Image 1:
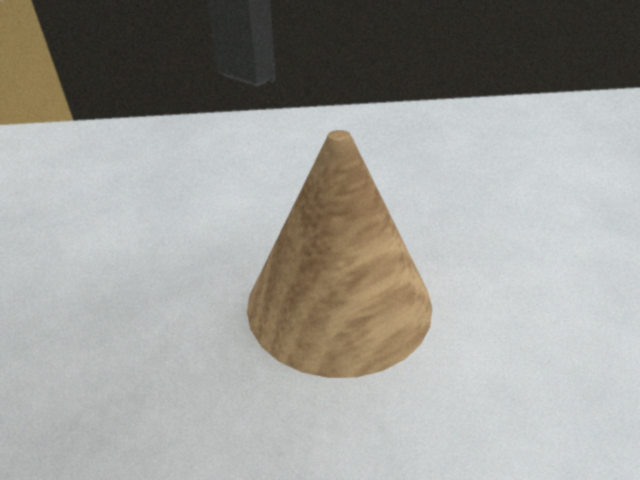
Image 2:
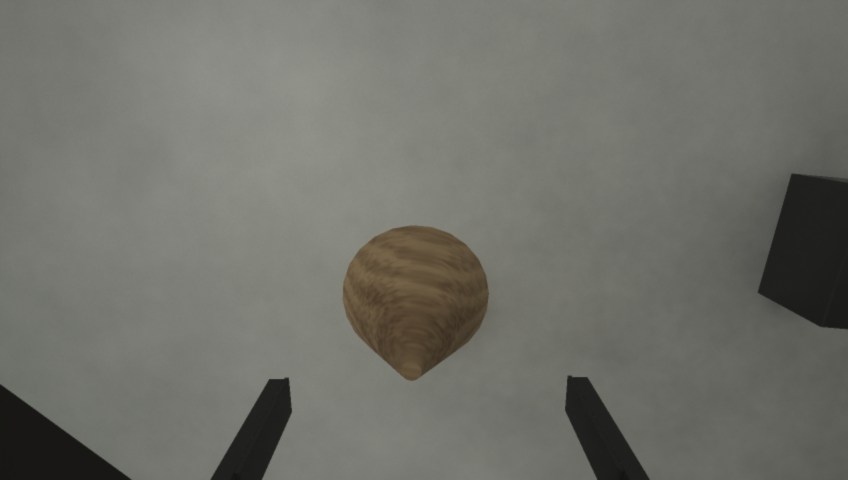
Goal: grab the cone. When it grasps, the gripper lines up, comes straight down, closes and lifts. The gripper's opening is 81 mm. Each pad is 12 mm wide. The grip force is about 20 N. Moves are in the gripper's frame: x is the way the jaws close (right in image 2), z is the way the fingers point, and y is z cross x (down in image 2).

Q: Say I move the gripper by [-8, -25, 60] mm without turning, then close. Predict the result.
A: The fingers miss it, and close on air.

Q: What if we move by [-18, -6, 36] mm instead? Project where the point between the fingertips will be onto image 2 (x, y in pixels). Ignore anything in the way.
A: [378, 324]

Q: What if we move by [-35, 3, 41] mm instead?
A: [335, 340]

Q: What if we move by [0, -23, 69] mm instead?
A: [426, 252]

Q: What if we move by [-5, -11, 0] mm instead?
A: [408, 361]

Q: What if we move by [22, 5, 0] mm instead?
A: [501, 406]

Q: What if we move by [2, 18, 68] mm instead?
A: [432, 342]

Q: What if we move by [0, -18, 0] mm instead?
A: [427, 336]

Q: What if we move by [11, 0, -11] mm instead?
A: [468, 416]
